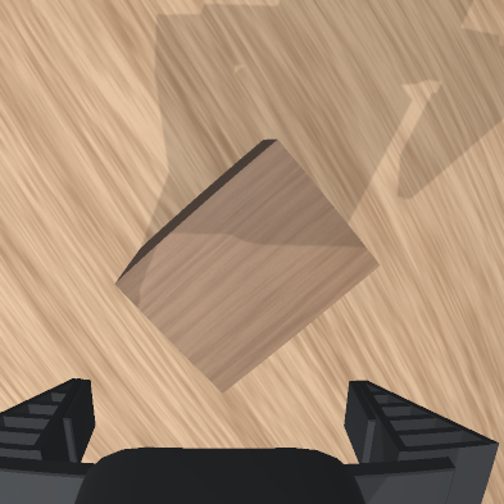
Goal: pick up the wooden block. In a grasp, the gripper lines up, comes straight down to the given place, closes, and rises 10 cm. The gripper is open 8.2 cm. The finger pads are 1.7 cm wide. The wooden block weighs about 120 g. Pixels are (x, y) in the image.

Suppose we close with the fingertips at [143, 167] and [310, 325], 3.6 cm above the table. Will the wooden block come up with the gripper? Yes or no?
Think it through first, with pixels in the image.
Way in: clear.
The fingers overlap it by 1.9 cm from their tips.
Width at the pads: 5.2 cm
Once gripped, the pads press on it head-on.
Weight: about 120 g
Center of mass: [244, 254], 0.1 cm horizontally from the middle of where it's gripped
The pads can hold that.
Answer: Yes
